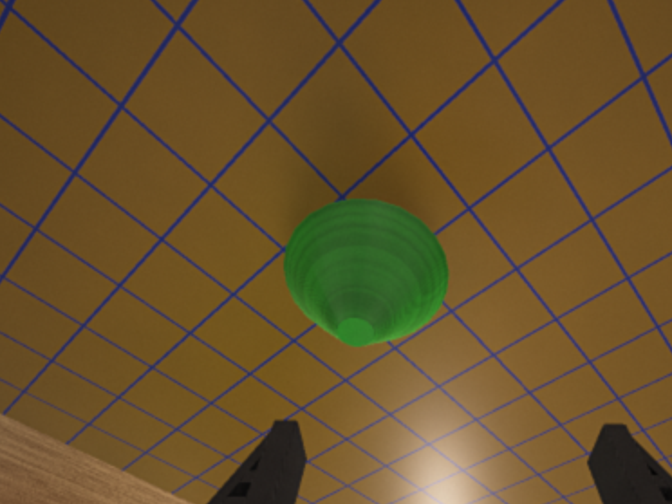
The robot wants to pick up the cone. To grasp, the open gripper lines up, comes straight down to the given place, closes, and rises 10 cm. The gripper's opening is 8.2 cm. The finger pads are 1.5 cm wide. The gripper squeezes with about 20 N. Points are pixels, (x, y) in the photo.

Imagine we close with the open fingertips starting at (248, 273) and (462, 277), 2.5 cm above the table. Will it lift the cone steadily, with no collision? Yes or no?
No
